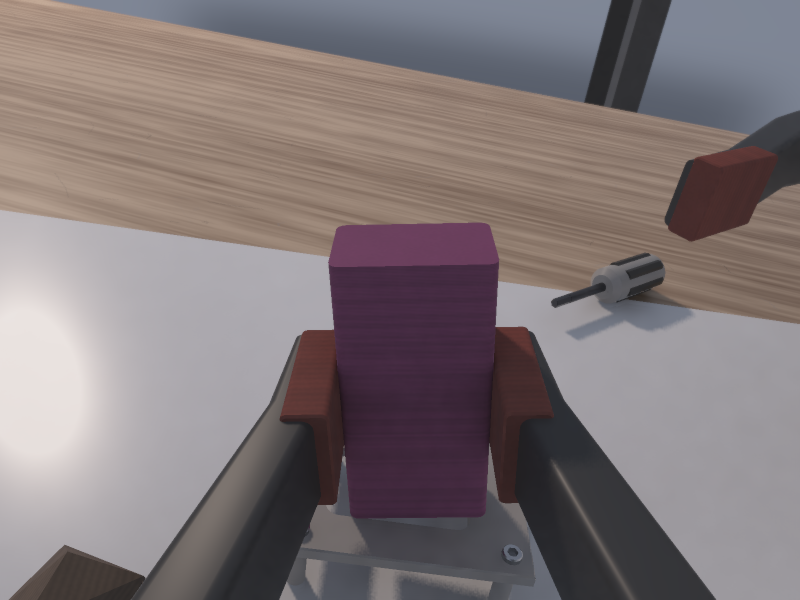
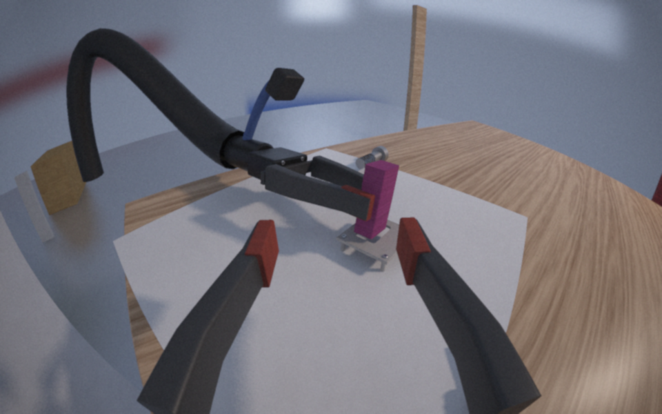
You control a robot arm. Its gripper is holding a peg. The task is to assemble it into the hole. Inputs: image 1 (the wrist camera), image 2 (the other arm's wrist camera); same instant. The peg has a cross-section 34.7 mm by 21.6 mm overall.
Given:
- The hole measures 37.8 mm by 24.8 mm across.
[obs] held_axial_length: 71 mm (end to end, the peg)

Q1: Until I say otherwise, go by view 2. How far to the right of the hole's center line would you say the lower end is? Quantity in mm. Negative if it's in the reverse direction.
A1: -3.9
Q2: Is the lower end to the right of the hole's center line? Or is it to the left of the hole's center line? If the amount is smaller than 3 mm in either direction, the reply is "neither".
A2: left
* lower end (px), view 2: (370, 229)
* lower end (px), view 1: (417, 486)
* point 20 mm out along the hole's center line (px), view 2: (375, 215)
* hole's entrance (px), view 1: (399, 486)
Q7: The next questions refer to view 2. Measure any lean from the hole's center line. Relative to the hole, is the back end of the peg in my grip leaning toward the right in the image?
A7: Yes
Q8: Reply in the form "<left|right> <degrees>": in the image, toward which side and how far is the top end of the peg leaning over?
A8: right 4
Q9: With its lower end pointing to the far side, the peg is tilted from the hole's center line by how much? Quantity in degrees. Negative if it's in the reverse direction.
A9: -8
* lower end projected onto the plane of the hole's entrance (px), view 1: (415, 494)
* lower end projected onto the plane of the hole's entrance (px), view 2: (369, 232)
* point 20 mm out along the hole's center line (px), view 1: (409, 430)
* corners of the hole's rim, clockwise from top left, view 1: (336, 446), (466, 462), (470, 531), (323, 513)
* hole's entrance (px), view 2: (373, 230)
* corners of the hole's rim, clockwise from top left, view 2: (354, 234), (373, 219), (392, 227), (374, 244)
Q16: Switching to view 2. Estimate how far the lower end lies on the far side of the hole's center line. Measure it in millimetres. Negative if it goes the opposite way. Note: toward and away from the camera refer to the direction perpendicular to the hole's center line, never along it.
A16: -3.0
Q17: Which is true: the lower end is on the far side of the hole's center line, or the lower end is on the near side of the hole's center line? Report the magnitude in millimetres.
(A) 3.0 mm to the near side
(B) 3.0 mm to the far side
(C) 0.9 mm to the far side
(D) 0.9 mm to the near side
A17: A
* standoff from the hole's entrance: 2.9 mm
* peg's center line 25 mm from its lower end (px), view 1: (416, 412)
